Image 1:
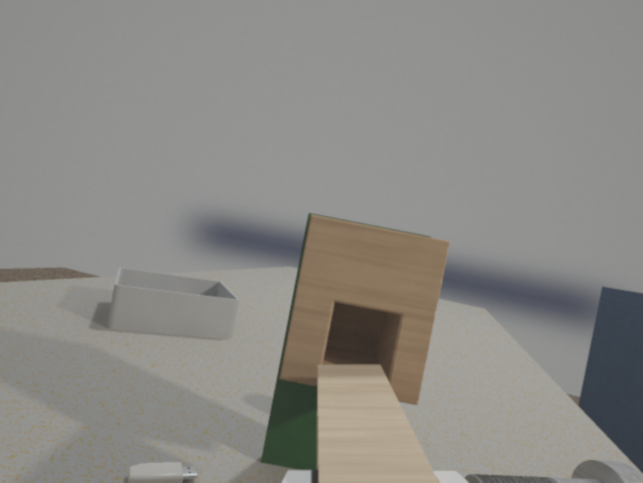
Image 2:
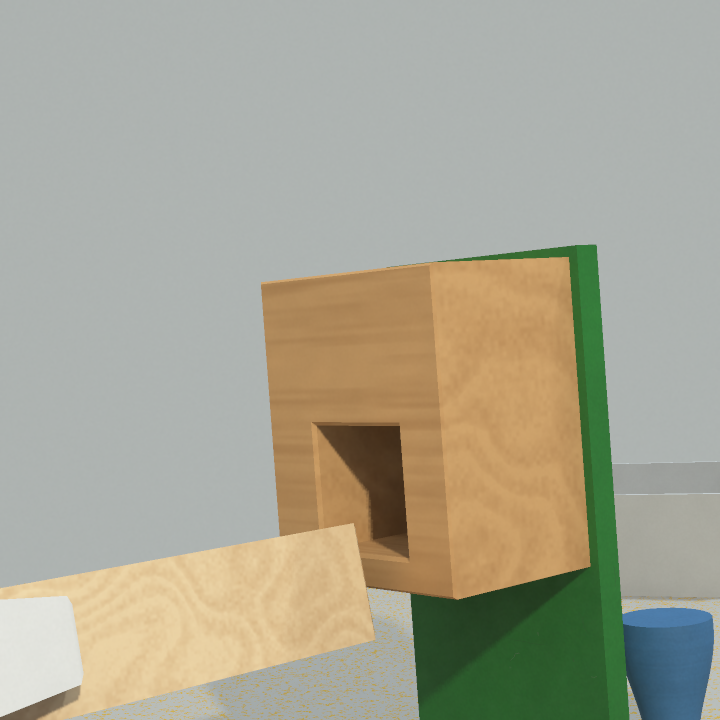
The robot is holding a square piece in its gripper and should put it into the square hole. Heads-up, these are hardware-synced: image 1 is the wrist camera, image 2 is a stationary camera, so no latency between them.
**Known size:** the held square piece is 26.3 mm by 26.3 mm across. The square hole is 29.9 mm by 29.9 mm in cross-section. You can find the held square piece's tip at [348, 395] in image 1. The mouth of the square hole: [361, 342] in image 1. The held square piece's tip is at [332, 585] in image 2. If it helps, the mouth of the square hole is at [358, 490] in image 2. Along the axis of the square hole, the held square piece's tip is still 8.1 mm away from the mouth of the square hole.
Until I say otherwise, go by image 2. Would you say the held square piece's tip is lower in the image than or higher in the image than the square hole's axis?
lower

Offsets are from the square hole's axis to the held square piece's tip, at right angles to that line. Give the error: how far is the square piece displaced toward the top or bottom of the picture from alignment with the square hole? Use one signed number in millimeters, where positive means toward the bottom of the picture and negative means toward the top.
+20.4 mm

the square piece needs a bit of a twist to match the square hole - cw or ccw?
cw

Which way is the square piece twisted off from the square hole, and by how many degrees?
Counterclockwise, 10°

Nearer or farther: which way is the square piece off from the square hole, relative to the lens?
Farther

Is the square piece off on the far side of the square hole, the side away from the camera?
Yes

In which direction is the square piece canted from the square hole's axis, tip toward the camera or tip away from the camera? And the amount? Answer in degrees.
0°

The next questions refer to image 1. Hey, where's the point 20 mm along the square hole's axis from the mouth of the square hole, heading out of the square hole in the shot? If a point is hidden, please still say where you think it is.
[366, 354]

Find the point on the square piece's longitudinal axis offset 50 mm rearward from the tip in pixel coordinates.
[360, 452]

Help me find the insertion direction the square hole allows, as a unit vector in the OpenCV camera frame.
[-0.01, -0.01, 1.00]

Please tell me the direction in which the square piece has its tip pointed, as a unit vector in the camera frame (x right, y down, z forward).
[-0.01, -0.01, 1.00]

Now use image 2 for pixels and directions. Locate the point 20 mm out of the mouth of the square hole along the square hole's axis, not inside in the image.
[291, 501]

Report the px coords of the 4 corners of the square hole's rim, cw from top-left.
[313, 425], [397, 426], [406, 558], [322, 549]

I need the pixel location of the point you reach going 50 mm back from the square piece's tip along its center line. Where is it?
[148, 625]

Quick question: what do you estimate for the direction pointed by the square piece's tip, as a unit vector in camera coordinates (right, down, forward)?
[0.76, -0.07, 0.65]

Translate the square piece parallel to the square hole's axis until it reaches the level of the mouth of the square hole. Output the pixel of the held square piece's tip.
[359, 579]

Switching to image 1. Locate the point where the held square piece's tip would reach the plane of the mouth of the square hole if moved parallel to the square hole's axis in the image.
[347, 388]
